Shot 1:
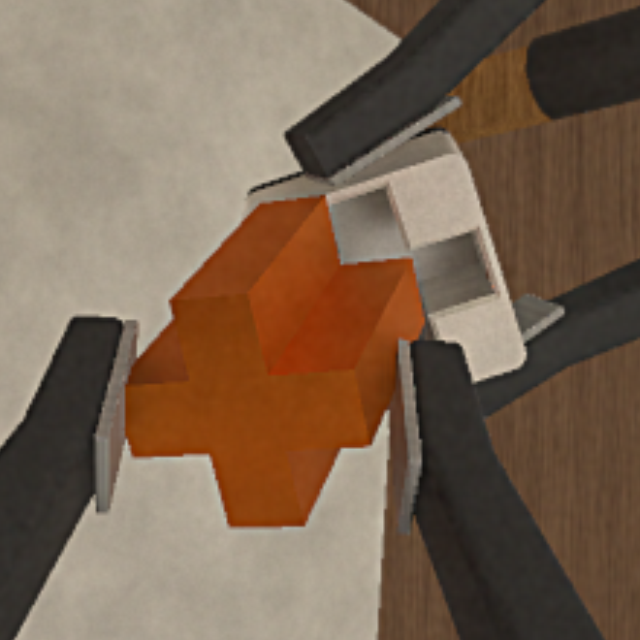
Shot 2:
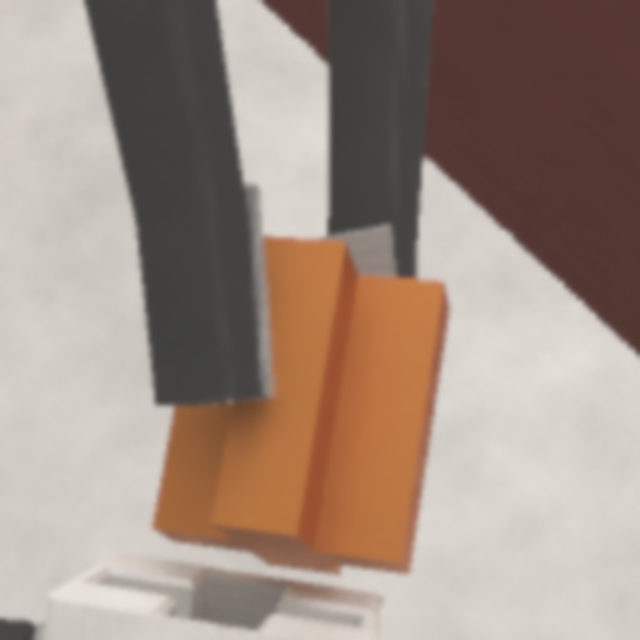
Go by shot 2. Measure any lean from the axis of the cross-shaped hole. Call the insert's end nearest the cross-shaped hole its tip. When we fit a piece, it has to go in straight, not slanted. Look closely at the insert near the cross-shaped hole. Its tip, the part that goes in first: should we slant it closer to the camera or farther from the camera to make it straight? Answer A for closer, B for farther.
B
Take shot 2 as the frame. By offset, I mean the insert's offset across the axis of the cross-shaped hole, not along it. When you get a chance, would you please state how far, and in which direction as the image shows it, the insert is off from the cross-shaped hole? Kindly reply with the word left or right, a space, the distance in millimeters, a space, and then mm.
right 7 mm
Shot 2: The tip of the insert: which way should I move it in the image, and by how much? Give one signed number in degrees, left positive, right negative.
-1.8°
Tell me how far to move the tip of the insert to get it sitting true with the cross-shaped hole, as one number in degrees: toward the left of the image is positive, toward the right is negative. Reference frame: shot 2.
-1.8°
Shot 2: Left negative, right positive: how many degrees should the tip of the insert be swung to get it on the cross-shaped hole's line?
1.8°
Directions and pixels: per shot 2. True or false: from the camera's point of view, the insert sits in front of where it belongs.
False
